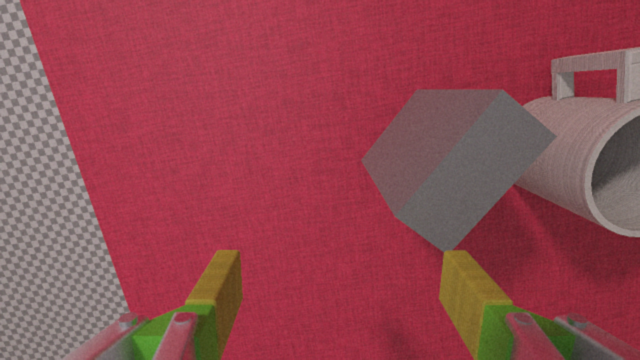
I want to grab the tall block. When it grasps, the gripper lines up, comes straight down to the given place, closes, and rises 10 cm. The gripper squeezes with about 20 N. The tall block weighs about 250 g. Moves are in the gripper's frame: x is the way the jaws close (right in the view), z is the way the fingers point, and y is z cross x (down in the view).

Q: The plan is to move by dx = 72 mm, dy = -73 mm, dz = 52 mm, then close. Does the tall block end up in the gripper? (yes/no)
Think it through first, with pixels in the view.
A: Open fingertips: (398, 91) and (560, 92)
Their height above the table: 93 mm
Way in: clear.
The fingers overlap it by 33 mm from their tips.
They meet a corner or a slope.
That's too steep for friction to hold.
Answer: no

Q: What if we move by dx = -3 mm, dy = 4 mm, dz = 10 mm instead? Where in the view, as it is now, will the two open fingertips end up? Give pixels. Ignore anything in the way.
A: (241, 270) and (426, 270)

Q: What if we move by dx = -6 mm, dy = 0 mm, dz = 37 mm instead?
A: (245, 237) and (404, 237)

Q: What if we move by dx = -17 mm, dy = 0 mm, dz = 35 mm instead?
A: (224, 238) and (384, 239)

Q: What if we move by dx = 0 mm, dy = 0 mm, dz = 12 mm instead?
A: (247, 261) and (431, 261)

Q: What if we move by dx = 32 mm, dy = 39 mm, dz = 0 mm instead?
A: (320, 355) and (505, 355)

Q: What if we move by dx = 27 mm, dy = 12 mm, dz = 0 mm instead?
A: (308, 301) and (502, 302)

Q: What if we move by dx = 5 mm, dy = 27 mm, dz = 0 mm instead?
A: (255, 331) and (445, 331)

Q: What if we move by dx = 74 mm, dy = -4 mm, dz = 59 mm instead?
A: (391, 215) and (533, 216)
